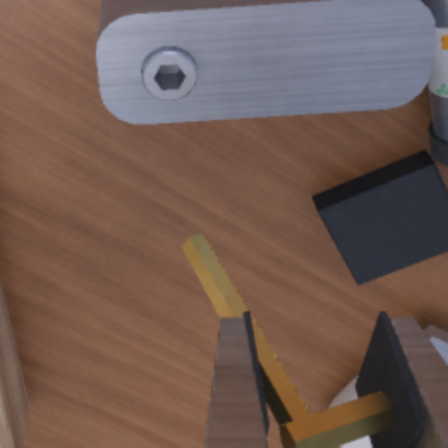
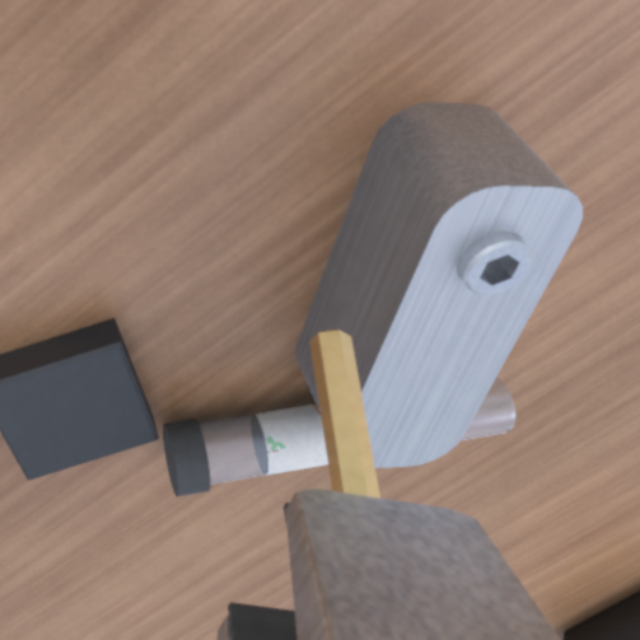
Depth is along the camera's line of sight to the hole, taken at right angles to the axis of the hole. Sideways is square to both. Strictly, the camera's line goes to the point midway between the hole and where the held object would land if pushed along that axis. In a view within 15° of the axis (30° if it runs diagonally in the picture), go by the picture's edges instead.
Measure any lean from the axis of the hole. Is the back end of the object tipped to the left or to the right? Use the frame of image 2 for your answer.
left
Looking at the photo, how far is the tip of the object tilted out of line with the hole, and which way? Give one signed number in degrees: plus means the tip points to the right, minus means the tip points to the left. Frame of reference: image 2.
17°
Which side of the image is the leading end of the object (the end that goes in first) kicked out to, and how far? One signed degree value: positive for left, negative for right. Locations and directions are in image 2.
-17°
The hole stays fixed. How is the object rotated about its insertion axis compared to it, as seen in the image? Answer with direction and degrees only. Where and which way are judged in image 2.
clockwise 5 degrees
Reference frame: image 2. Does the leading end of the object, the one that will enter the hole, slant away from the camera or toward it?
toward
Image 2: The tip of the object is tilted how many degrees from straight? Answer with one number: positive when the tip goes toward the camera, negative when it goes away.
+10°
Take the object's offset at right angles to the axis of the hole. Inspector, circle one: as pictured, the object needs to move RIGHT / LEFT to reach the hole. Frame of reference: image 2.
Right
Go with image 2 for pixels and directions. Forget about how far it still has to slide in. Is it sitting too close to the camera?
Yes
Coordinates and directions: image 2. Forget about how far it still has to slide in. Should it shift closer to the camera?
No
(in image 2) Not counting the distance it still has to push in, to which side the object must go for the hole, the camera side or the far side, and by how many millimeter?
To the far side, 15.3 mm.
